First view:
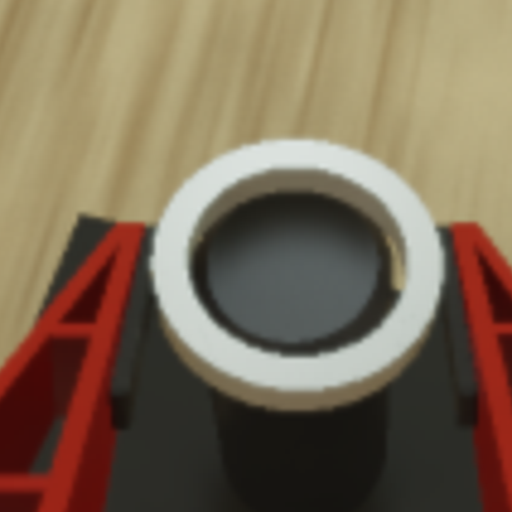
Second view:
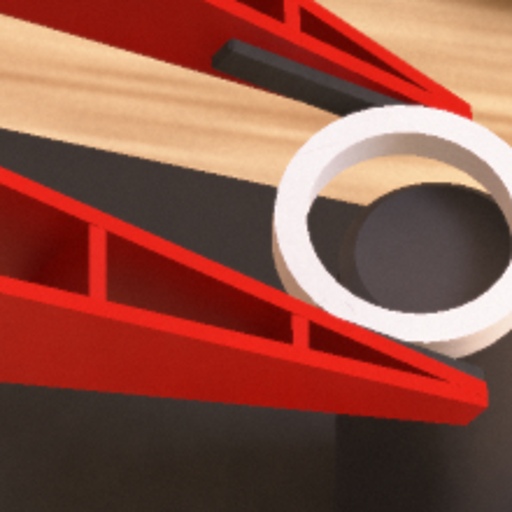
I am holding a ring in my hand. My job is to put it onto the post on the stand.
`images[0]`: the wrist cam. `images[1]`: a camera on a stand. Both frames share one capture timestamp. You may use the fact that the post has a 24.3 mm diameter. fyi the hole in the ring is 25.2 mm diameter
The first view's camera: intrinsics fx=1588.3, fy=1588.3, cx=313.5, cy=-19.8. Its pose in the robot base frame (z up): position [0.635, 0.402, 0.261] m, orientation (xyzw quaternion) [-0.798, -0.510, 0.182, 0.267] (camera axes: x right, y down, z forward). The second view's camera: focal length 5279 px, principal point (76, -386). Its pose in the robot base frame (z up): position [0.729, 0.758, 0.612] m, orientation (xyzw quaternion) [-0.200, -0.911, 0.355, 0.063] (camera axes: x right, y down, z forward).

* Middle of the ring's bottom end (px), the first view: (296, 281)
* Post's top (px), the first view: (292, 262)
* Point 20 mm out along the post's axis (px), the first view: (287, 175)
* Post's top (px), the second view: (439, 254)
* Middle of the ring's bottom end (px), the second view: (408, 244)
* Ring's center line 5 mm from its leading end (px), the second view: (412, 222)
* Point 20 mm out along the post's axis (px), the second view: (443, 154)
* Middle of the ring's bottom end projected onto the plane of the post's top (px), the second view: (407, 258)
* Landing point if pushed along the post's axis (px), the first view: (296, 292)
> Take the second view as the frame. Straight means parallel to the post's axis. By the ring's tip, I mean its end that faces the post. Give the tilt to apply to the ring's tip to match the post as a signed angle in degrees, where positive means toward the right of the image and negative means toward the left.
+5°
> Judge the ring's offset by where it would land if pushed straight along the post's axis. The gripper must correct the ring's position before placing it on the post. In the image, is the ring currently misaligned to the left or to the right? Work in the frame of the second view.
To the left
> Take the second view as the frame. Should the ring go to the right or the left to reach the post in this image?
The right
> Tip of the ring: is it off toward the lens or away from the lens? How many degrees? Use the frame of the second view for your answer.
Away from the lens, 3°
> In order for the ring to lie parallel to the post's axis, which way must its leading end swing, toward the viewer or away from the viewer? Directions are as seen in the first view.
Away
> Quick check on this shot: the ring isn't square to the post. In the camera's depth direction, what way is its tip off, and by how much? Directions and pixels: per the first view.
Toward the camera, 4°
